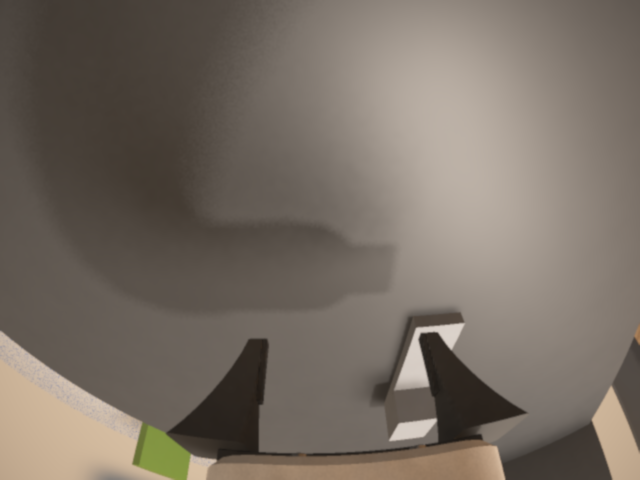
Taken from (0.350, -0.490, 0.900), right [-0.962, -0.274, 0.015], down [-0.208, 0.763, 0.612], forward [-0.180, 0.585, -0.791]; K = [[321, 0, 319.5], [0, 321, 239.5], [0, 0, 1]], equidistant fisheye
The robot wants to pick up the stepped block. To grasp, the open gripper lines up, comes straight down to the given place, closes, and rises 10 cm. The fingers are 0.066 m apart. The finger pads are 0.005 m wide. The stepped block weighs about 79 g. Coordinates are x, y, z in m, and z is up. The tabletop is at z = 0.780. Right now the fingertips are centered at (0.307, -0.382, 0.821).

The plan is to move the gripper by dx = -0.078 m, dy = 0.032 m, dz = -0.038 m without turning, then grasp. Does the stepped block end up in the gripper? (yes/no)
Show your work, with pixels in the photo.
Open fingertips: (388, 335) and (480, 326)
Their height above the table: 0.003 m
Way in: clear.
The fingers overlap it by 0.006 m from their tips.
Width at the pads: 0.032 m
Once gripped, the pads press on it head-on.
Weight: about 79 g
Center of mass: (413, 396), 0.077 m horizontally from the middle of where it's gripped
The pads can hold that.
Answer: yes

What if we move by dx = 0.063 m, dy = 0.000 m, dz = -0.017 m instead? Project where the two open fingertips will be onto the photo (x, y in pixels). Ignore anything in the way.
(144, 283) and (280, 284)

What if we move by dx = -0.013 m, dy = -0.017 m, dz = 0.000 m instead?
(307, 323) and (462, 314)
